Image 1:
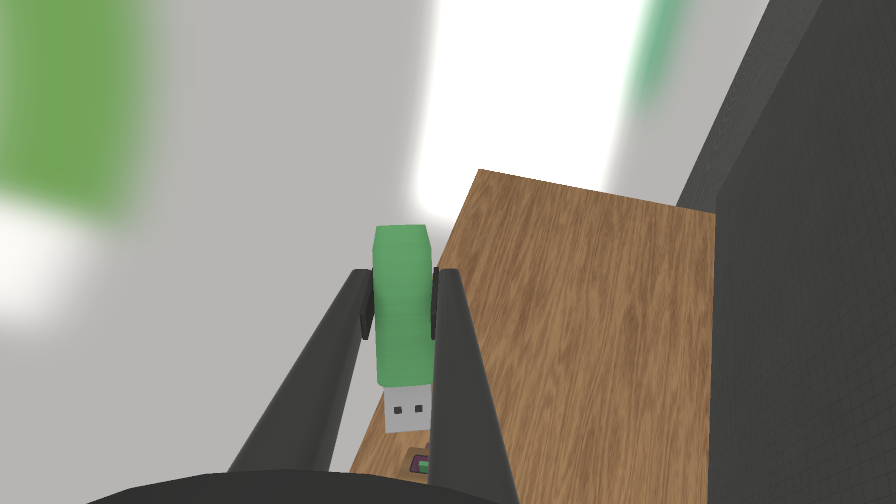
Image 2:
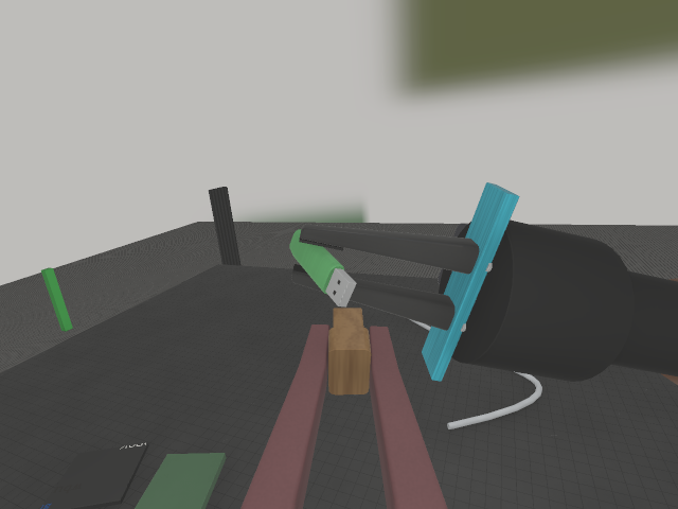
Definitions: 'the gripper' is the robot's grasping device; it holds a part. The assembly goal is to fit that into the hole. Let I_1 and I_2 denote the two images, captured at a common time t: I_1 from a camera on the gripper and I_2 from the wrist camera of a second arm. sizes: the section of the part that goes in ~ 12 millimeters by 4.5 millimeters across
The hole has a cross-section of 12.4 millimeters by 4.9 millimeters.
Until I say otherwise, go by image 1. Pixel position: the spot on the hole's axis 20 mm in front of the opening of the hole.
(423, 411)

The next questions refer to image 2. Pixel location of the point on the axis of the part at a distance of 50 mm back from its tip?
(299, 242)

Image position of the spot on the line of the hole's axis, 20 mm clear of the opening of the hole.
(345, 295)

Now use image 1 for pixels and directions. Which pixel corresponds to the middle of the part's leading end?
(408, 428)

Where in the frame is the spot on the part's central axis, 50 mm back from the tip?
(401, 235)

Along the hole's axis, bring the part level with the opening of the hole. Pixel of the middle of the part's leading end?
(417, 465)

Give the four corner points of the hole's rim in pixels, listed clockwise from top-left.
(415, 455), (459, 460), (454, 476), (410, 470)

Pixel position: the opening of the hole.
(434, 465)

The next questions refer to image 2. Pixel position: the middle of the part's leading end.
(347, 295)

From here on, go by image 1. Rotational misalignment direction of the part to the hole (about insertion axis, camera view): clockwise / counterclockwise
counterclockwise

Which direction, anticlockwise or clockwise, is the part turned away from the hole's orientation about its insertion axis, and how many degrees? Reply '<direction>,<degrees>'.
anticlockwise,24

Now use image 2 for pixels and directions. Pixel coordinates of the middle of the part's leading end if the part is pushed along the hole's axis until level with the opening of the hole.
(348, 316)

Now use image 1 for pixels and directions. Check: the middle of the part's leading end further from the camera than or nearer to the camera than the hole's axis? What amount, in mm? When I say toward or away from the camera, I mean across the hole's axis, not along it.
Further, 1.7 mm

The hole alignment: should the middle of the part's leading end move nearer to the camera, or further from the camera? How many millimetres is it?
Nearer, 1.7 mm

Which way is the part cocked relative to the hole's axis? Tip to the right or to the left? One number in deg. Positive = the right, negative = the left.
-10

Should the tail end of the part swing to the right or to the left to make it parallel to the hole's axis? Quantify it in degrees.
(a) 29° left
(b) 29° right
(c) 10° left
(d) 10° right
c

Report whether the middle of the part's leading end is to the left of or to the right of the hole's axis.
Left

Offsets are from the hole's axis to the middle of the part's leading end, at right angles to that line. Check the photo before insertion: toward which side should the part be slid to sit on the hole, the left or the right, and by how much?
The right, 4.5 mm

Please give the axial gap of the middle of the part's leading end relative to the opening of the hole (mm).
13.9 mm

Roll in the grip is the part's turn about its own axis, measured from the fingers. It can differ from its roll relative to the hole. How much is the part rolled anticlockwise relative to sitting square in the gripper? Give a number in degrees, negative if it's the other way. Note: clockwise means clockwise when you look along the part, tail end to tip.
9

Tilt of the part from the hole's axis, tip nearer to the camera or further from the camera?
Nearer

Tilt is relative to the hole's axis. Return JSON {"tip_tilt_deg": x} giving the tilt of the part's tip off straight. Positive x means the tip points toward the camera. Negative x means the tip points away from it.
{"tip_tilt_deg": 27}

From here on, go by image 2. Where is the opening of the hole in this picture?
(347, 326)

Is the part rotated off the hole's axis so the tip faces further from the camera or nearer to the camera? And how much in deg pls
Further, 4°

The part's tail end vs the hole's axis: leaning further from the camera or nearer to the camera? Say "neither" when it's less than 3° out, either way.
Nearer

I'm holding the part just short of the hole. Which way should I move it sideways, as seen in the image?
Left.

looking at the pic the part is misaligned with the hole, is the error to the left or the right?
to the right
